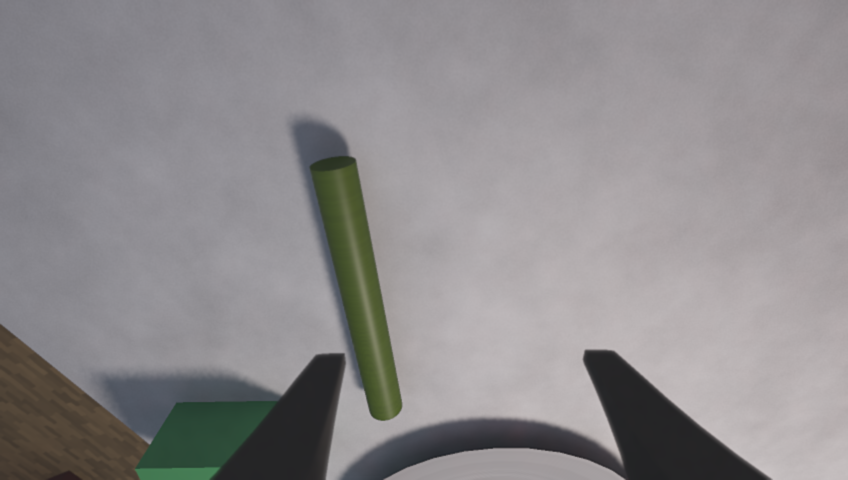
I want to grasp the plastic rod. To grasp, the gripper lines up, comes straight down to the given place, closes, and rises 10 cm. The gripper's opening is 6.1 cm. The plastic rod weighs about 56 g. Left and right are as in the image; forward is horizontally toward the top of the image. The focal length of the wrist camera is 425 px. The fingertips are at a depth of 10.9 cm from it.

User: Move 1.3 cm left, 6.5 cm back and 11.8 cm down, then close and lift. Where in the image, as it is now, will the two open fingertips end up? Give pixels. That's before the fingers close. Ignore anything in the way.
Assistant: (364, 296) and (471, 294)

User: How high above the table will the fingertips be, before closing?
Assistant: 0.4 cm

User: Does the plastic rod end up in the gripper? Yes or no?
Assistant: No

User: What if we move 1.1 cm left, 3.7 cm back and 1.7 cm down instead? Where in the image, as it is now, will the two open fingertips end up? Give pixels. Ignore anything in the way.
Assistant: (331, 405) and (514, 402)

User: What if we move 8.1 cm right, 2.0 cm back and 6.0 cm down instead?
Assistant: (573, 289) and (724, 287)

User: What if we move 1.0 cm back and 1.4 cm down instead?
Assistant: (355, 349) and (561, 346)
